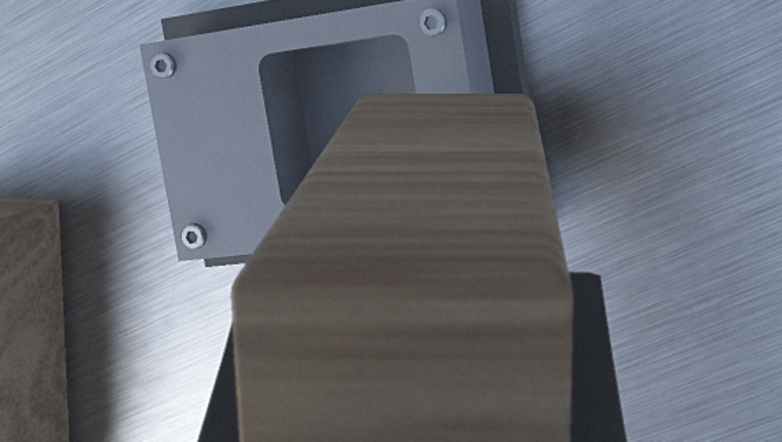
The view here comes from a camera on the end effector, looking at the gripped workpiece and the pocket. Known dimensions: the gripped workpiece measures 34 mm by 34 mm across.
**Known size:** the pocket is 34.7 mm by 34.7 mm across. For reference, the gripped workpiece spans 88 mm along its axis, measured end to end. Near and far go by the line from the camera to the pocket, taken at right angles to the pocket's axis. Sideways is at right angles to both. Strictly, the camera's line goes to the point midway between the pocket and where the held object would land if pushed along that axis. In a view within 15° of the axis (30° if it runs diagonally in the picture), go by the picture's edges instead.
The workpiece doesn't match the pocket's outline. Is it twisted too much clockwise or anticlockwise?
clockwise
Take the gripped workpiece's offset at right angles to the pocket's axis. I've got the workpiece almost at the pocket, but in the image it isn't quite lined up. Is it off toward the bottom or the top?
bottom
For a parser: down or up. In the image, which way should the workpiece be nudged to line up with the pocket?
up
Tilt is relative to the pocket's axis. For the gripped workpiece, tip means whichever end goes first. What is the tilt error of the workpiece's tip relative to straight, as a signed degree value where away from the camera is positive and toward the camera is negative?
+9°
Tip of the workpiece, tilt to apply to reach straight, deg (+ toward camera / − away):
9°
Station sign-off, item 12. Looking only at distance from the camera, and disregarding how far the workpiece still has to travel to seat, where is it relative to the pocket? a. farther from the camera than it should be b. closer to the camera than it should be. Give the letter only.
b
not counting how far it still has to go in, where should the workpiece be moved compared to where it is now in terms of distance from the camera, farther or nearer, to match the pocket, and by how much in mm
farther, 21.5 mm
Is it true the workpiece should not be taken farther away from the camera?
No
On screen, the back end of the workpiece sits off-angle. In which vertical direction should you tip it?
Up
